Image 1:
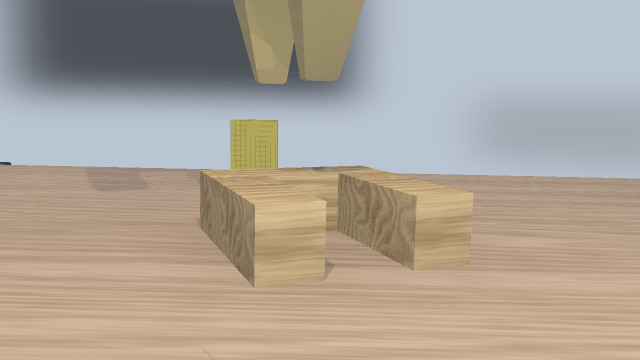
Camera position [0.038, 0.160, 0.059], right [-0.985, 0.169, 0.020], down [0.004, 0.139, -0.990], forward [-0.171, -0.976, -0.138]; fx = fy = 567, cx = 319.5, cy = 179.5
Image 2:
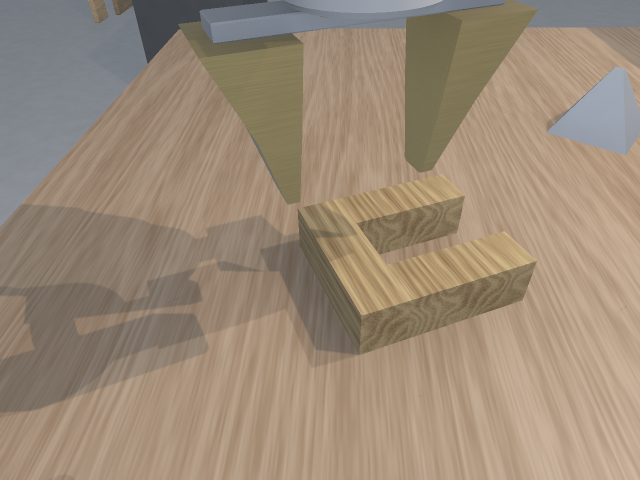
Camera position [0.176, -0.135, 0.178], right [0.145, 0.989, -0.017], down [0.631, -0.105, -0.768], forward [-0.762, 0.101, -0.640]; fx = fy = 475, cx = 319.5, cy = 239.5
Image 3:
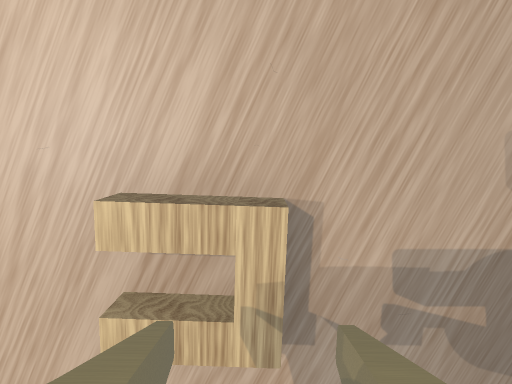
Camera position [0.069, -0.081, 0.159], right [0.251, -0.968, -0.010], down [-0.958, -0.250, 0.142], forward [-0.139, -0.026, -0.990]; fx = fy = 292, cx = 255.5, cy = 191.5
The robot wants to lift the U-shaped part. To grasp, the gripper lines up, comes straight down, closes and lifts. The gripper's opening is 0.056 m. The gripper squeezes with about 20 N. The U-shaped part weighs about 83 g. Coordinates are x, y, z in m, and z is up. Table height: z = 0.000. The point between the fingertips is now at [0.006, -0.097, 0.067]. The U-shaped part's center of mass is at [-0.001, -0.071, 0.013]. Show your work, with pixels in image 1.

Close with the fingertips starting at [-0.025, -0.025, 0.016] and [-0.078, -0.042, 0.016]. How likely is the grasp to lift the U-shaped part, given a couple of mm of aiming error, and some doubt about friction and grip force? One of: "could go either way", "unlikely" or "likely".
Open fingertips: [404, 227] and [520, 215]
Their height above the table: 0.016 m
Way in: clear.
The fingers overlap it by 0.011 m from their tips.
Width at the pads: 0.023 m
Once gripped, the pads press on it head-on.
Weight: about 83 g
Center of mass: [316, 210], 0.057 m horizontally from the middle of where it's gripped
The pads can hold that.
Answer: likely
